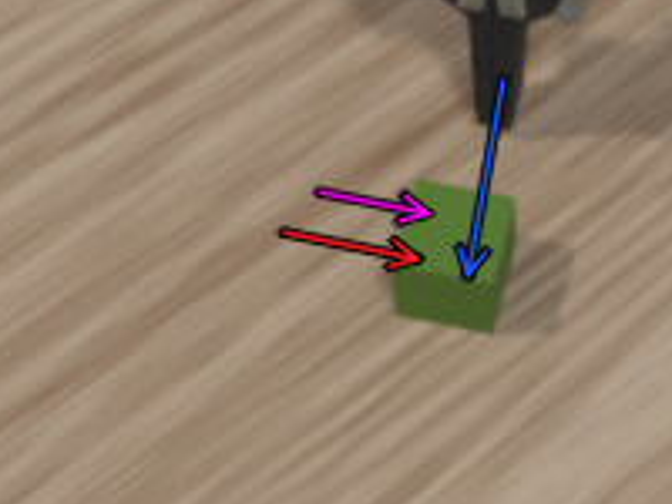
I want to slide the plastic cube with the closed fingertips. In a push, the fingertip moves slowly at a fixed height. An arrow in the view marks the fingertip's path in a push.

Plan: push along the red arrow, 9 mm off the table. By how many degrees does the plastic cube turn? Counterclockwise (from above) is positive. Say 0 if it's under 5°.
0

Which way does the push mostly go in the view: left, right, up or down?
right

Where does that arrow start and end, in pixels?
From [283, 232] to [417, 258]
